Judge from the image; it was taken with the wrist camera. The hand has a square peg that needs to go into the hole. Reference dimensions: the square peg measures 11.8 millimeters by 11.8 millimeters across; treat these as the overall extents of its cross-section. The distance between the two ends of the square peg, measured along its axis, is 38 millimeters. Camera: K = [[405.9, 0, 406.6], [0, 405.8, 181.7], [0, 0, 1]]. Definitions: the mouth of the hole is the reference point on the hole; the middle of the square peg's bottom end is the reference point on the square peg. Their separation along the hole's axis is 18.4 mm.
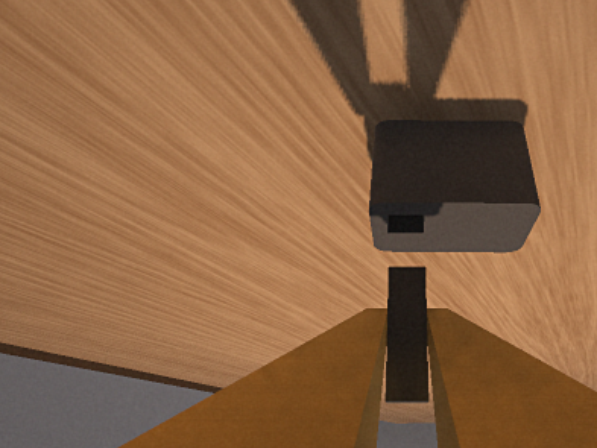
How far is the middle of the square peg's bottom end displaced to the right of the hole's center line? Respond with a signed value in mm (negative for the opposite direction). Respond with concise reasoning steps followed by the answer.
Tip at [407, 272], hole at [405, 224]
Gap along the axis ≈ 18.4 mm
Pushed straight in, it lands at [407, 223]
Its miss has a component of 2.0 px to the right
Scale that way ≈ 2.81 px/mm
Offset = 2.0 / 2.81 = 0.7 mm
Final answer: 0.7
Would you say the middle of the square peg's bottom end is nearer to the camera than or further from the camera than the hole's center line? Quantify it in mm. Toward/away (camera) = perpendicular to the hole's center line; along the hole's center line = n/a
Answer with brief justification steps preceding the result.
Tip at [407, 272], hole at [405, 224]
Gap along the axis ≈ 18.4 mm
Pushed straight in, it lands at [407, 223]
Its miss has a component of 1.0 px nearer to the camera
Scale that way ≈ 1.37 px/mm
Offset = 1.0 / 1.37 = 0.7 mm
Final answer: Nearer, 0.7 mm
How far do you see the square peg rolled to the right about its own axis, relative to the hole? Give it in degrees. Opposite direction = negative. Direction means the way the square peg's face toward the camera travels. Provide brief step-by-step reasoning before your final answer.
Across its tip, its midline runs from [389, 272] to [424, 272]
Matched to the hole, that would run from [389, 272] to [424, 272]
So it's rolled about 0°
Final answer: 0
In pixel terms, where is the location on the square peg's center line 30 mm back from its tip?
[407, 372]
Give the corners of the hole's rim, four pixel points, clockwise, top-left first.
[386, 214], [424, 215], [423, 233], [387, 232]
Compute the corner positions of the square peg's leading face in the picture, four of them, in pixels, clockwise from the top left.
[388, 266], [425, 266], [424, 277], [389, 277]
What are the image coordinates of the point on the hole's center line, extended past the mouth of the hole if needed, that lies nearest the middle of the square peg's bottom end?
[404, 273]
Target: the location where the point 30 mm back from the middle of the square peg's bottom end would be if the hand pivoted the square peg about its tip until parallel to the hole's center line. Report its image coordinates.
[406, 370]
